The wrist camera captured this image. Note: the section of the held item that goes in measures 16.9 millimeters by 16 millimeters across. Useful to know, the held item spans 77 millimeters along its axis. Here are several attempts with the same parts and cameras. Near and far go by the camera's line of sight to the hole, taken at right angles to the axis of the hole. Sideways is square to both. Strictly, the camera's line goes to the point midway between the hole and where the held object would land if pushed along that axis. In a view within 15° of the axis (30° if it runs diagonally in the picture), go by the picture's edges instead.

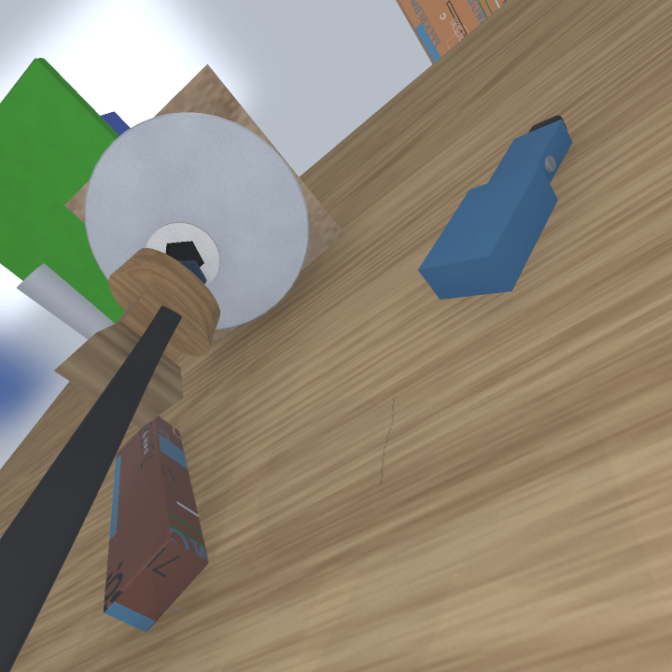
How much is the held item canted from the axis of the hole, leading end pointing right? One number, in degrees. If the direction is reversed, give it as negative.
5
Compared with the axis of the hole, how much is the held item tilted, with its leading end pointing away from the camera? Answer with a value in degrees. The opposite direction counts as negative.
-13
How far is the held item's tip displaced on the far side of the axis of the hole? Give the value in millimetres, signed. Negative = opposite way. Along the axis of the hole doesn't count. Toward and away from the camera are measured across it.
4
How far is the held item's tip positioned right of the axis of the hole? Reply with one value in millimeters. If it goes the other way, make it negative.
5
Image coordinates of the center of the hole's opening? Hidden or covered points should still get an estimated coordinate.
[183, 258]
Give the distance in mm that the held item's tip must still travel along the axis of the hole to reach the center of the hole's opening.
4 mm

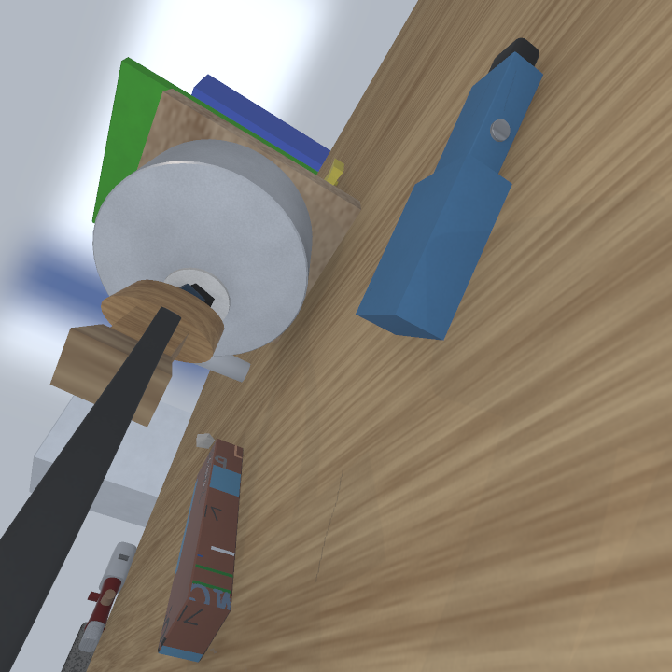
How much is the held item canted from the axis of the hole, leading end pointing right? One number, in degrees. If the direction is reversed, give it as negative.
6
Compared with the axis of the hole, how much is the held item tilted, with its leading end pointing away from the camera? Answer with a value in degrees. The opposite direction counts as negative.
9
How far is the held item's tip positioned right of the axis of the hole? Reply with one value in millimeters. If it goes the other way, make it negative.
-3
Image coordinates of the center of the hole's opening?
[195, 300]
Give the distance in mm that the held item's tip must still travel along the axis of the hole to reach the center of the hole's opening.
1 mm

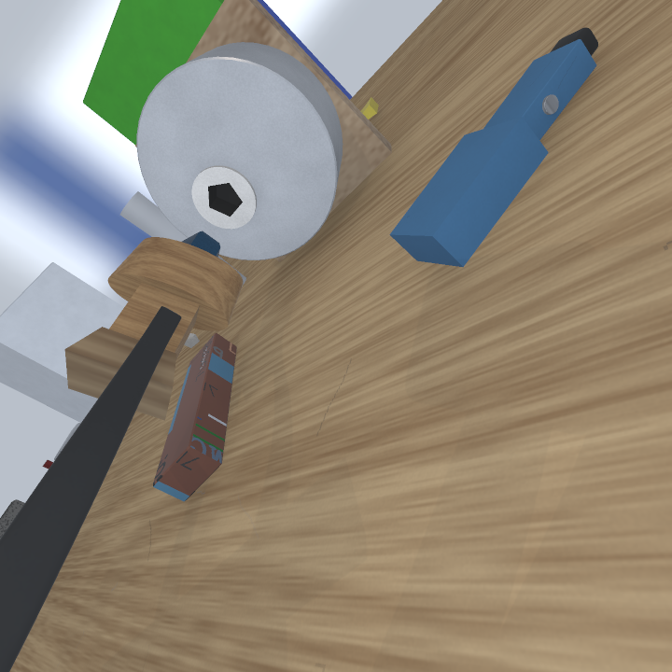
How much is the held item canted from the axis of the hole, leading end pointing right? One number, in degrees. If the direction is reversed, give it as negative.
4
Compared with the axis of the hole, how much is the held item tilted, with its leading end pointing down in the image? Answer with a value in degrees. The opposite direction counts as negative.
-6
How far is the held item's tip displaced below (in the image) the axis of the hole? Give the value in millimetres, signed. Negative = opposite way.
3
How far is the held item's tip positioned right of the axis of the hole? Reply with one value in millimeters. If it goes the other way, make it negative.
2
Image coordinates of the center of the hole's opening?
[223, 199]
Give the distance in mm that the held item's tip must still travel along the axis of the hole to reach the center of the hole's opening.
42 mm

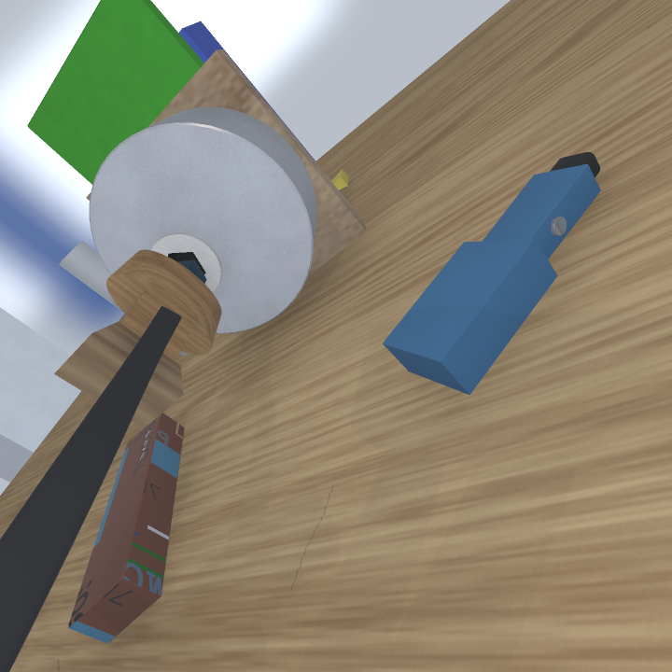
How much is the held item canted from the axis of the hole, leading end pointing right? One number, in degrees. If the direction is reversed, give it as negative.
0
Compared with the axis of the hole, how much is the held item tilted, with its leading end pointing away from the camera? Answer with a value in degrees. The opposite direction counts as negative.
0
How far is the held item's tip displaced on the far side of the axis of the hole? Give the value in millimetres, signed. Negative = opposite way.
0
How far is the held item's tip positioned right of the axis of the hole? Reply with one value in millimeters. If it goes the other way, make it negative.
2
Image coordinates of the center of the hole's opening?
[185, 268]
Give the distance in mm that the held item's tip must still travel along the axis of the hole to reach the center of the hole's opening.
1 mm

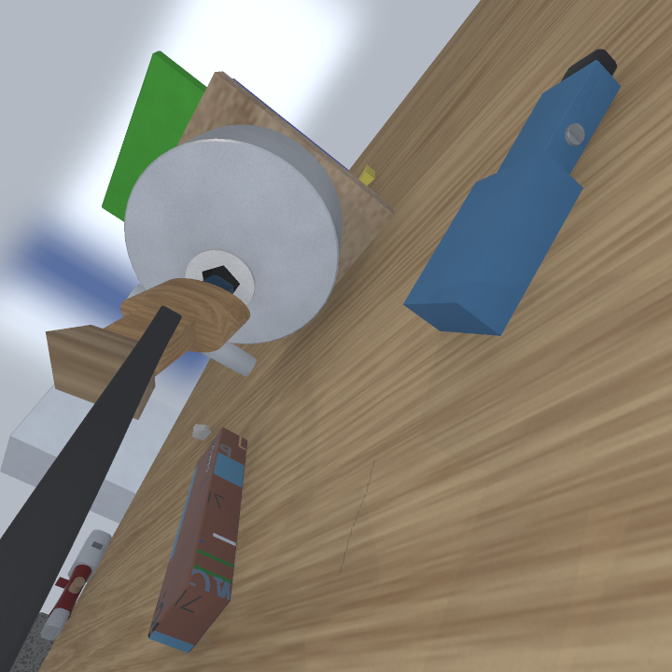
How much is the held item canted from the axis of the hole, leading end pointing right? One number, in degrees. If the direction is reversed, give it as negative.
15
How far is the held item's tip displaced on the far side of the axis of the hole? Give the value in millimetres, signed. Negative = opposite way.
0
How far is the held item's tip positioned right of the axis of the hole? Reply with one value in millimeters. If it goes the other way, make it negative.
2
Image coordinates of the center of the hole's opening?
[219, 283]
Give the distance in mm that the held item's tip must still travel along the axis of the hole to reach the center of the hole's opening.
4 mm

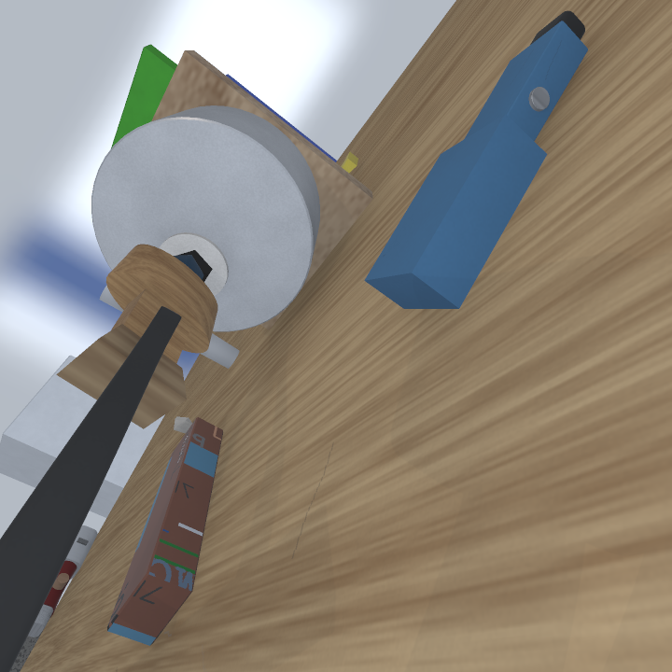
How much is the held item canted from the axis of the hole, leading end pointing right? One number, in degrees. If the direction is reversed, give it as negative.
-6
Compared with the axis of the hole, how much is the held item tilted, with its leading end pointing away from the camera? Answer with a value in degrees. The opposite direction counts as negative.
-1
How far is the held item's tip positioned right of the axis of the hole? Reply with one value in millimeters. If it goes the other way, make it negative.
-3
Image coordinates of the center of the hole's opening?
[191, 268]
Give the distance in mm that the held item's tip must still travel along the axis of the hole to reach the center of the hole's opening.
1 mm

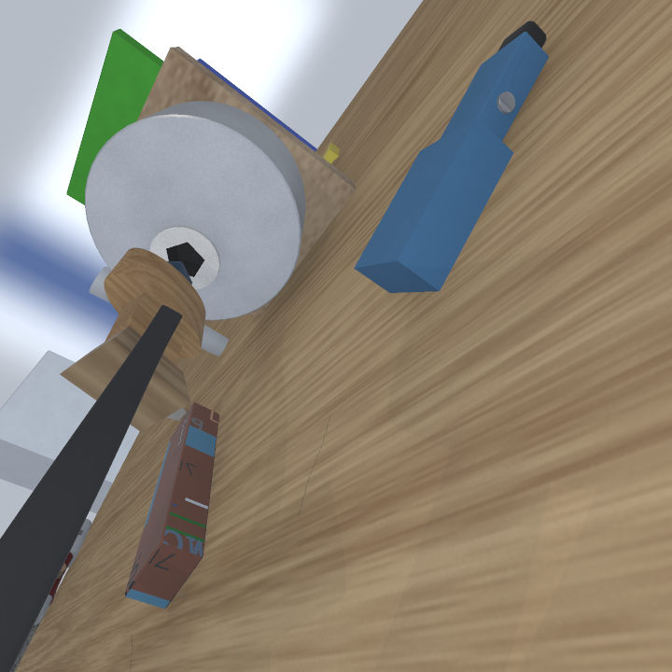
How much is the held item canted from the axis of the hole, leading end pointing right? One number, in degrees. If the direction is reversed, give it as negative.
-6
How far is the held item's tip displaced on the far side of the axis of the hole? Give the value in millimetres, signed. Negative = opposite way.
2
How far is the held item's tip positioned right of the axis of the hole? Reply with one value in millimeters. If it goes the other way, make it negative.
-1
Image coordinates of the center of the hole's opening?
[184, 259]
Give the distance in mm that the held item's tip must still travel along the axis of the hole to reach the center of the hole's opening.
12 mm

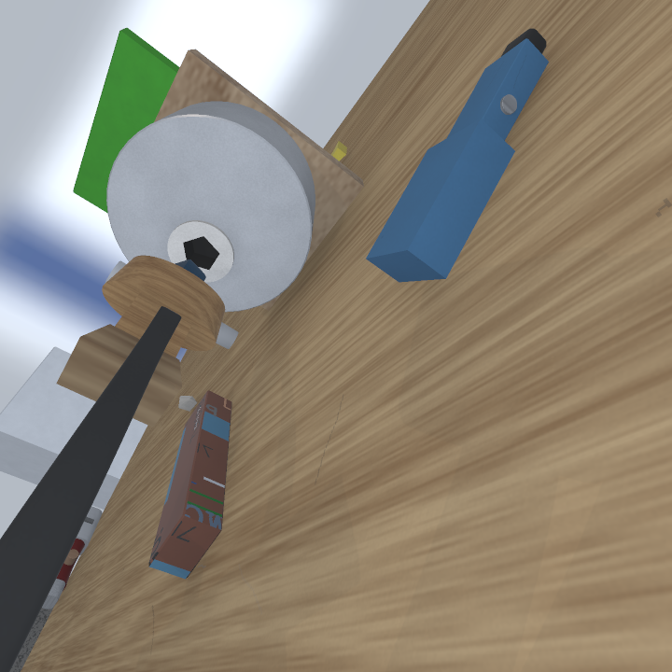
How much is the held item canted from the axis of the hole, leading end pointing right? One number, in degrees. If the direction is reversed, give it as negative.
0
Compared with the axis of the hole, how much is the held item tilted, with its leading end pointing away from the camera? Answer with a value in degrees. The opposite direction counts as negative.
0
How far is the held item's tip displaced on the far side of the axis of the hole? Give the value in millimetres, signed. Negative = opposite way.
0
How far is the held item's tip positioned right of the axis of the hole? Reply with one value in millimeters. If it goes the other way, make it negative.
0
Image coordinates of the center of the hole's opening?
[200, 253]
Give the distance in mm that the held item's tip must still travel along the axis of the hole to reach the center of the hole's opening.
22 mm
